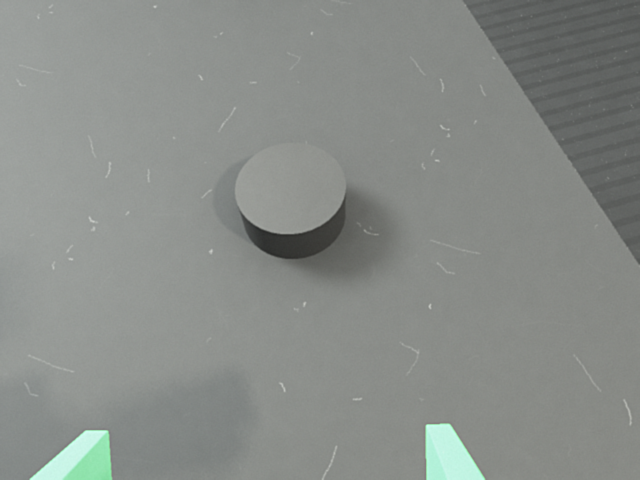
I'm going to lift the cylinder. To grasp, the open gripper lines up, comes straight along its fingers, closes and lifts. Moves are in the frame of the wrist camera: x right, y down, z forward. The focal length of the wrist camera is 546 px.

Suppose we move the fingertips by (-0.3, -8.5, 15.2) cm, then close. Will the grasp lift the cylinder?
Yes.
